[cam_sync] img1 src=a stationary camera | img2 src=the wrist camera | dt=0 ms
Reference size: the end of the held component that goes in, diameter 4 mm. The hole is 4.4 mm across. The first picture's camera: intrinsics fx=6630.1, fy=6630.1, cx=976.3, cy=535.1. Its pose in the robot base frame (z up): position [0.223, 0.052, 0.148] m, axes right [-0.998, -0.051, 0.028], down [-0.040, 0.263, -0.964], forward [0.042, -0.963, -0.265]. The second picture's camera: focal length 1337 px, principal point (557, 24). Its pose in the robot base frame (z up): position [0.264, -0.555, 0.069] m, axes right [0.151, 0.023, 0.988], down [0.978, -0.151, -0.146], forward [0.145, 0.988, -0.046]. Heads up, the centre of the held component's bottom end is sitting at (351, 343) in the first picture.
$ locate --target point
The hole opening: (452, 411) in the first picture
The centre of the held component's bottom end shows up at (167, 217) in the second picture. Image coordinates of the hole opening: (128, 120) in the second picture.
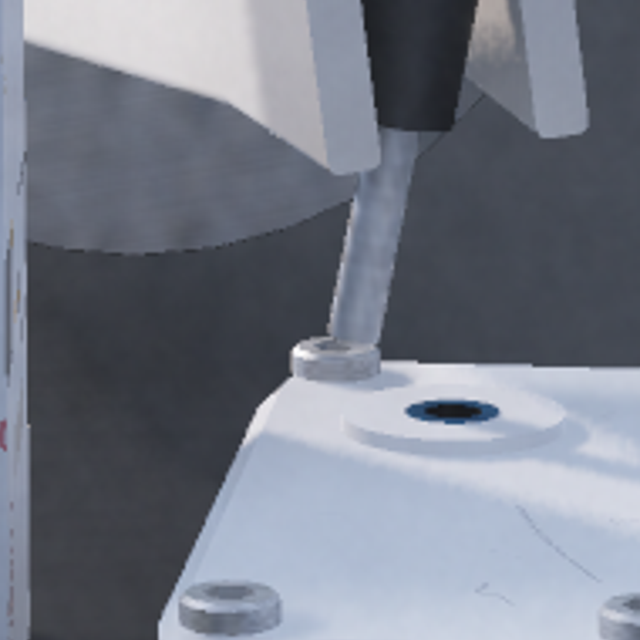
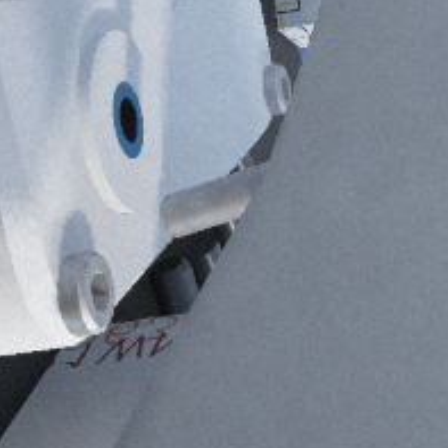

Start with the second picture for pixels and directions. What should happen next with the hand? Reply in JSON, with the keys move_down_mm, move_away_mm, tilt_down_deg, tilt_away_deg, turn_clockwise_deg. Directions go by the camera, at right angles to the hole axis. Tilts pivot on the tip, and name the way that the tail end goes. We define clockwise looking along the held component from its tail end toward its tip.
{"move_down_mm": -9.4, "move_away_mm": 3.4, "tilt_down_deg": 10, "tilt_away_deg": 5, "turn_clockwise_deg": 0}
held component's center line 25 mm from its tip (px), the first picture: (413, 27)
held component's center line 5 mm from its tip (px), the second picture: (217, 201)
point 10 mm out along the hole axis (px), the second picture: (233, 104)
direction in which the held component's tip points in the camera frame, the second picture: [-0.94, 0.31, 0.12]
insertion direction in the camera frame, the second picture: [-0.99, 0.15, 0.05]
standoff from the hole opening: 4 mm
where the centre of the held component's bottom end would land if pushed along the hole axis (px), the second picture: (127, 223)
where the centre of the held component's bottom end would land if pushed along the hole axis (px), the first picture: (351, 390)

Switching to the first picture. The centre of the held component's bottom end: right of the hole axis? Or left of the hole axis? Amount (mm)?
left, 8 mm

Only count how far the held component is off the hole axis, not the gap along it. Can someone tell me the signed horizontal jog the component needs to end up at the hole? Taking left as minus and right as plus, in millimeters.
+8 mm
